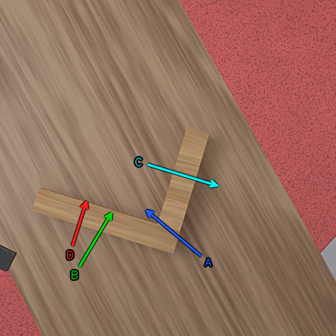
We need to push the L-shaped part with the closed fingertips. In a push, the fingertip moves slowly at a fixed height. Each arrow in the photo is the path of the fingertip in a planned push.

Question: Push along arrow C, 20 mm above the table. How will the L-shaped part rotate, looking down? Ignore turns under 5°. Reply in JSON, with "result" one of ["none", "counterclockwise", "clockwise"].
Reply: {"result": "clockwise"}

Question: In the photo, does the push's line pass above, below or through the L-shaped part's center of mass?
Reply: Above it

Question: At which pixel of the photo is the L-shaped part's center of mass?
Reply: (138, 203)

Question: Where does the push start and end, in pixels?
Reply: From (148, 164) to (216, 185)
